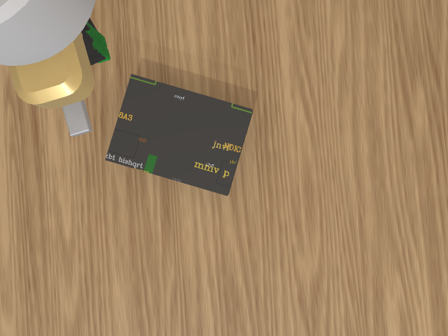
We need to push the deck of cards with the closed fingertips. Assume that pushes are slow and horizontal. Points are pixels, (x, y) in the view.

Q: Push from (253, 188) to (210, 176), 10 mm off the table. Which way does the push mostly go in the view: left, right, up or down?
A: left

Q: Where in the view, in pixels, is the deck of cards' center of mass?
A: (180, 135)

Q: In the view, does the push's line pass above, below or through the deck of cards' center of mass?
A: Below it

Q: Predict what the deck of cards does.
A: It slides, and turns clockwise by about 10° (seen from above).
